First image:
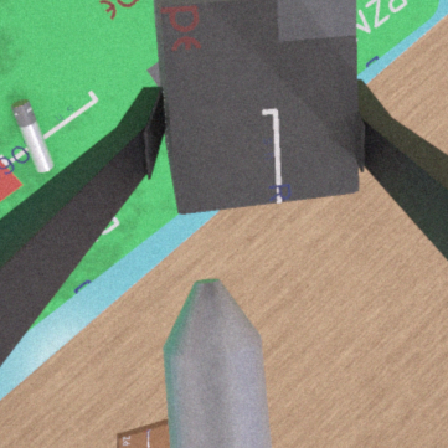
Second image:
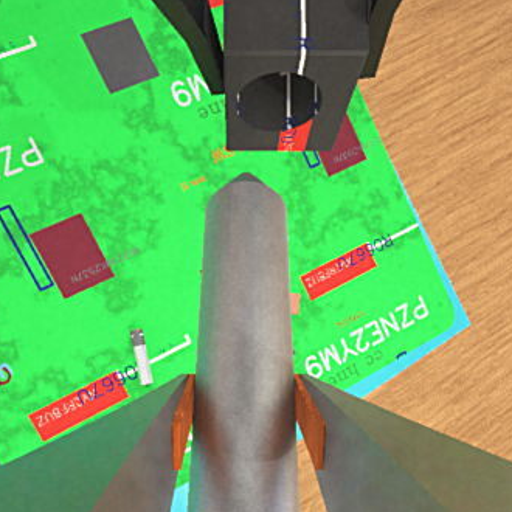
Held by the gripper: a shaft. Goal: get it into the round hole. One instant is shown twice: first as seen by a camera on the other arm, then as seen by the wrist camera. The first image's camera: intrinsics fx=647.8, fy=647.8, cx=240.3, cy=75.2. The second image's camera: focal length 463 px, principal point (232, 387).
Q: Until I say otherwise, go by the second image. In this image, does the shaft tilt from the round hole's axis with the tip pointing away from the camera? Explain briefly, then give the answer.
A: If it were straight, the shaft would be seen about 62° from end-on
It's seen about 40° from end-on
Its back end leans 62 - 40 = 22° toward the camera, so its tip points away from the camera
Answer: Yes

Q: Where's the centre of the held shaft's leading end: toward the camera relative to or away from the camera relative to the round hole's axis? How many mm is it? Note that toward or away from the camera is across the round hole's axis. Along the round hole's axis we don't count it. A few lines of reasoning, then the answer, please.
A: The second image: tip at (245, 180), round hole at (278, 104)
The first image: tip at (207, 280), round hole at (241, 173)
Let g be the gap along the axis, d the offset away from the second image's camera, and s the offset to the right in the second image
s ≈ -10.8 mm
In the second image it looks 20.3 mm out along the axis: 0.81 g + 0.58 d + 0.02 s = 20.3
In the first image it looks 26.9 mm out along the axis: 0.93 g - 0.37 d - 0.03 s = 26.9
Solving: g = 27.4 mm, d = -2.9 mm
Answer: Toward, 2.9 mm

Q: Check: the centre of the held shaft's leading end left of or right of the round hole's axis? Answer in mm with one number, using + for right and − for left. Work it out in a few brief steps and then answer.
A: Tip at (245, 180), round hole at (278, 104)
Gap along the axis ≈ 27.4 mm
Pushed straight in, it lands at (245, 99)
Its miss has a component of 32.9 px left
Scale that way ≈ 3.06 px/mm
Offset = 32.9 / 3.06 = 10.8 mm
Answer: -10.8

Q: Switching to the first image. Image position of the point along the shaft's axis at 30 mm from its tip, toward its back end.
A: (217, 403)

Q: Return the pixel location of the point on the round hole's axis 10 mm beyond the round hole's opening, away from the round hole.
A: (243, 209)

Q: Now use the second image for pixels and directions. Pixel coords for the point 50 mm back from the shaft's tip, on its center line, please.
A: (244, 310)

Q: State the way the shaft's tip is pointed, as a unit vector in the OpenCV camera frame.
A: [0.02, -0.90, 0.43]

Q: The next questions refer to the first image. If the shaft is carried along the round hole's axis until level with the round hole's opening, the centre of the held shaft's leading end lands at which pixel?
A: (199, 181)

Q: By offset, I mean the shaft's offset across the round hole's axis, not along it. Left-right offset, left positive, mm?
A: 10.6 mm

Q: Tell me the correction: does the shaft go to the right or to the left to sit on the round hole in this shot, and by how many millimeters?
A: To the right, 10.6 millimeters

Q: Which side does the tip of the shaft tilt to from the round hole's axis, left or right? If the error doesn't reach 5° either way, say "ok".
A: ok

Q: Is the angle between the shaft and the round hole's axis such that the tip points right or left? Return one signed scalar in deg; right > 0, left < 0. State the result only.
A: -1
